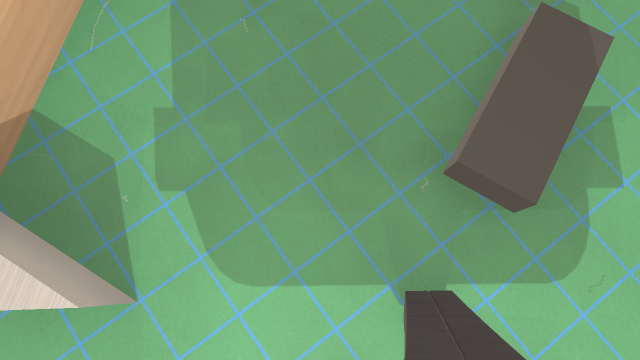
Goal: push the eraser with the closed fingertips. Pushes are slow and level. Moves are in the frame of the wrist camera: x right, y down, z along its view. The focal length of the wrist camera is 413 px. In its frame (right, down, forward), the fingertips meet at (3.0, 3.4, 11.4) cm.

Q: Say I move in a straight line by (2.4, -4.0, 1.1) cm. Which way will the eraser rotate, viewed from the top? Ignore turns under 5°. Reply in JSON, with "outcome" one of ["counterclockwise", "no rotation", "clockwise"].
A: {"outcome": "no rotation"}

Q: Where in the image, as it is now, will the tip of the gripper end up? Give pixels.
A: (496, 161)

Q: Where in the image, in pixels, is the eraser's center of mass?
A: (527, 105)

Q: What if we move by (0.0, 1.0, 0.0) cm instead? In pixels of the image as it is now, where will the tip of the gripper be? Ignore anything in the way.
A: (427, 340)
